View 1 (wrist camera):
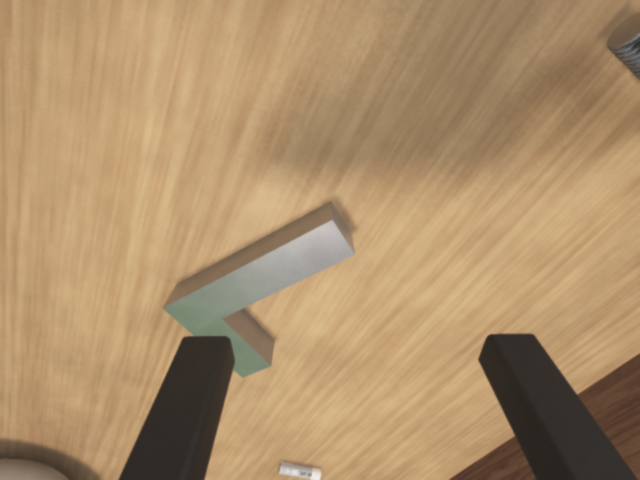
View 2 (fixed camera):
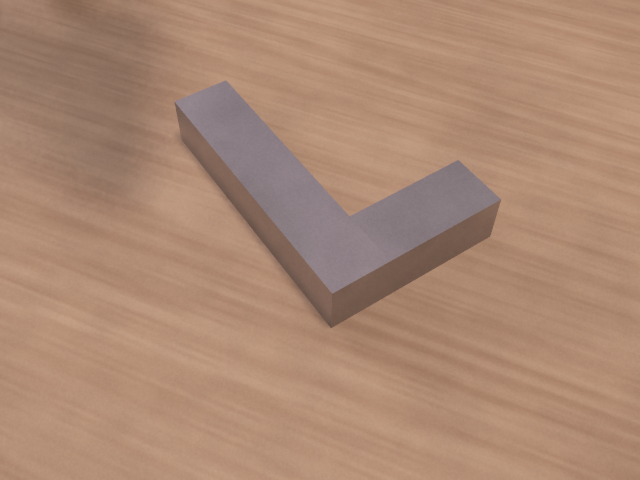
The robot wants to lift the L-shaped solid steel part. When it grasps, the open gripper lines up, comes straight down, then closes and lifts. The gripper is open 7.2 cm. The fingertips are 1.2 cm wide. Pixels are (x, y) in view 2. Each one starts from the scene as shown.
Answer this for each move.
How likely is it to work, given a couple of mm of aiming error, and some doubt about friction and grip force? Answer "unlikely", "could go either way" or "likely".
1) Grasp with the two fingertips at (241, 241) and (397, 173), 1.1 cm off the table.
likely
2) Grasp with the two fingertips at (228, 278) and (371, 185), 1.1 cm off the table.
likely
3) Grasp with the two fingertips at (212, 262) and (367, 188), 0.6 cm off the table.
likely
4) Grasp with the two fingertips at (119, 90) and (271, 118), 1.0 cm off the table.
unlikely
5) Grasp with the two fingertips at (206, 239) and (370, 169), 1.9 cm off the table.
could go either way
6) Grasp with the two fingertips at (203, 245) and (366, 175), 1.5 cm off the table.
likely
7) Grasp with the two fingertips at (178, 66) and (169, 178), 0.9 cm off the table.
unlikely
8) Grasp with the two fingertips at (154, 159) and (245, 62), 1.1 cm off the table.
unlikely
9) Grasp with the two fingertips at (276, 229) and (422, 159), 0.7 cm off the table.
unlikely
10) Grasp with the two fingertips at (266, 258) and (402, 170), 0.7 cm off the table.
likely
